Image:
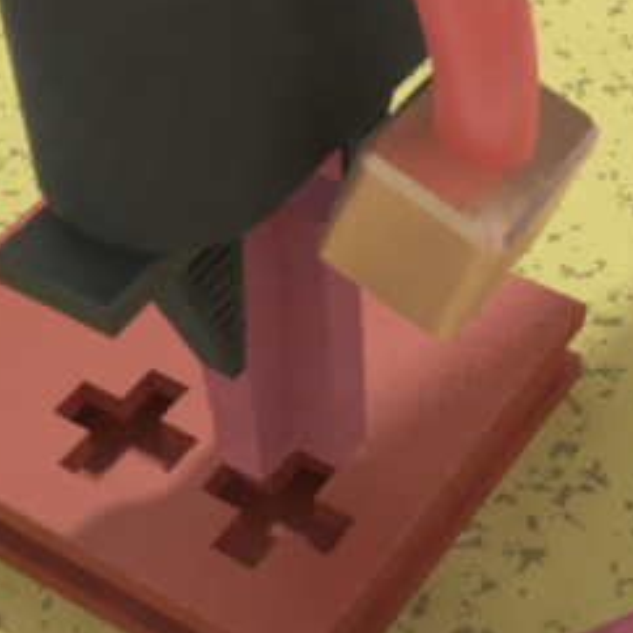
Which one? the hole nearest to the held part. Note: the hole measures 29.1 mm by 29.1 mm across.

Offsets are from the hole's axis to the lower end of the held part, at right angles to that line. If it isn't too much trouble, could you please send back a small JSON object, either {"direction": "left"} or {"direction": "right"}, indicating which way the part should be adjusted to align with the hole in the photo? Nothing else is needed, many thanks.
{"direction": "left"}

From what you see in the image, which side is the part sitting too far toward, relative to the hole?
The right

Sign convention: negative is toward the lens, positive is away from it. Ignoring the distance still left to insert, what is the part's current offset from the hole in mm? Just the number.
6.1

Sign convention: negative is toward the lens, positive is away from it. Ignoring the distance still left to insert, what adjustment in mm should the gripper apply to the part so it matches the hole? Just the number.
-6.1
